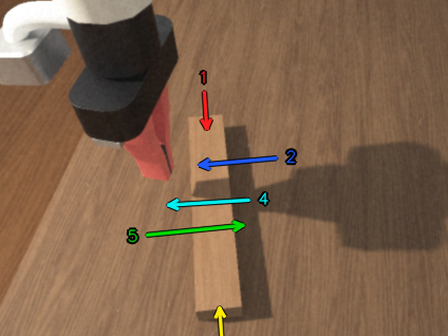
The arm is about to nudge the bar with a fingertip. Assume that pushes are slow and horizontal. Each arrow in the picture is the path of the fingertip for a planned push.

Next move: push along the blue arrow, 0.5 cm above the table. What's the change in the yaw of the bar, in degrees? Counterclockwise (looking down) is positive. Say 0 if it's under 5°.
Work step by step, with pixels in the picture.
The push goes from (275, 158) to (200, 165).
In the picture, it goes mostly left.
The center of mass is at (212, 204).
The push's line passes above the center of mass.
Pushing left, above the center of mass, turns it counterclockwise.
Answer: 20
